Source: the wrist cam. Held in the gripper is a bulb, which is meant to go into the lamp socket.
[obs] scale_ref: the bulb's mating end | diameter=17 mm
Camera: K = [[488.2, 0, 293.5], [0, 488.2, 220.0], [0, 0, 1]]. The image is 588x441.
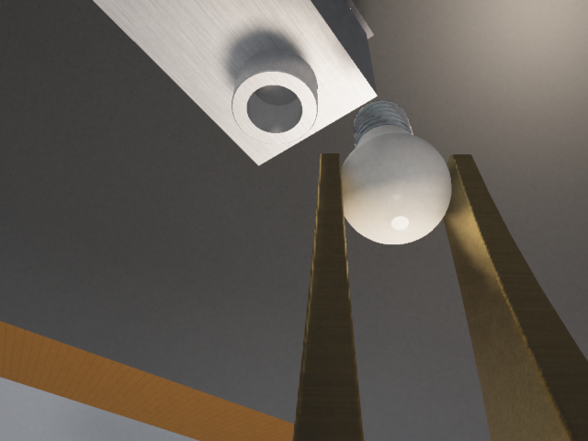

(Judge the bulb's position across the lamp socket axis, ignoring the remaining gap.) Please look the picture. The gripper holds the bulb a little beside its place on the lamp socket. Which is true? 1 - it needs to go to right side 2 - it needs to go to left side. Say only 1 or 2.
2

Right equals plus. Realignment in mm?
-33.0 mm

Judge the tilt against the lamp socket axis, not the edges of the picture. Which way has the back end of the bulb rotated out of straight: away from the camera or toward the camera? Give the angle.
Toward the camera, 7.5°

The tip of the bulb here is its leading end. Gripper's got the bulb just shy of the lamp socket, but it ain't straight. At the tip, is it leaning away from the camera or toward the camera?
Away

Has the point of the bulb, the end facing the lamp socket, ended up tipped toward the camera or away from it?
Away from it
